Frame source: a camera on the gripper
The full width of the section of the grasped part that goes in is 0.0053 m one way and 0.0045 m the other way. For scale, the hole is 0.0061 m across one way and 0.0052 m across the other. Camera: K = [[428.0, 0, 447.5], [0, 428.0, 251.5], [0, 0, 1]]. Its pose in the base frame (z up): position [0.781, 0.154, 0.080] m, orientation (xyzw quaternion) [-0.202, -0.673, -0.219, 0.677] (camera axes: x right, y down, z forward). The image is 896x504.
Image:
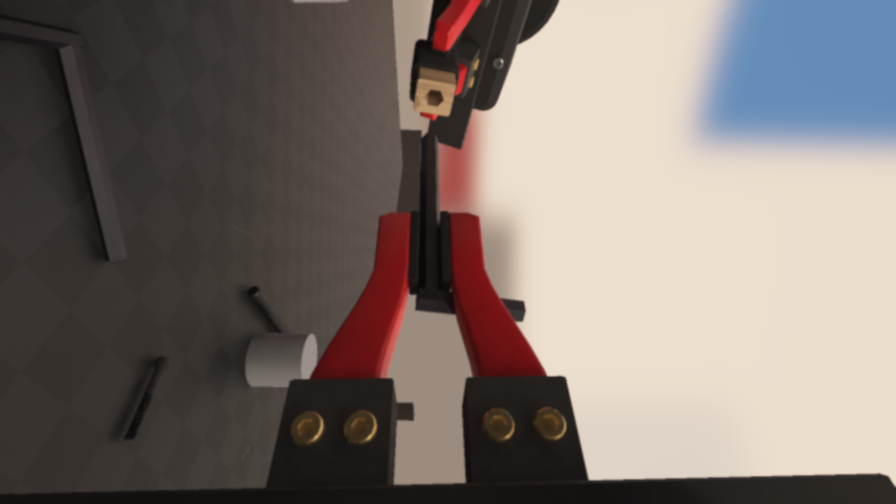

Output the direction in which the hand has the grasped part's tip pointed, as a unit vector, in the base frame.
[-0.97, -0.24, -0.04]
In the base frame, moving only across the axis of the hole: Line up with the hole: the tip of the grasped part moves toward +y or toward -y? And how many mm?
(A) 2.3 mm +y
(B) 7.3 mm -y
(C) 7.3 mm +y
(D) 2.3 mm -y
B
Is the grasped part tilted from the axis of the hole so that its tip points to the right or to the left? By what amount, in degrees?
0 degrees
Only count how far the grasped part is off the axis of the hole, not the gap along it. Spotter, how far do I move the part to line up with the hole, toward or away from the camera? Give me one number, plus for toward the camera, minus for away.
+7.5 mm
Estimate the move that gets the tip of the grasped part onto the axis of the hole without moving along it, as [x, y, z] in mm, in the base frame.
[1.8, -7.3, 1.5]
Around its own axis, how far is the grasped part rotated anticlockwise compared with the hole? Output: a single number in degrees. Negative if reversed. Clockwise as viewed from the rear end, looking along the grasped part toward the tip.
-2
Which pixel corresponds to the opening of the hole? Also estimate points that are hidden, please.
[434, 98]
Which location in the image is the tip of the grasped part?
[429, 139]
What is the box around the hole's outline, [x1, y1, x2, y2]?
[424, 89, 443, 106]
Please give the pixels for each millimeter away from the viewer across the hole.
3.1
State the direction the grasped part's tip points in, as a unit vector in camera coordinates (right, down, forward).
[-0.03, -0.75, 0.66]
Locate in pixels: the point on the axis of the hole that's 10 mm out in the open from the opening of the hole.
[434, 116]
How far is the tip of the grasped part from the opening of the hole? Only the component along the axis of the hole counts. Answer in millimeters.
10.4 mm
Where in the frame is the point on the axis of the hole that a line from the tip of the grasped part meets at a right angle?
[434, 116]
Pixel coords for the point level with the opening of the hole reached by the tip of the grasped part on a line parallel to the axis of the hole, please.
[429, 120]
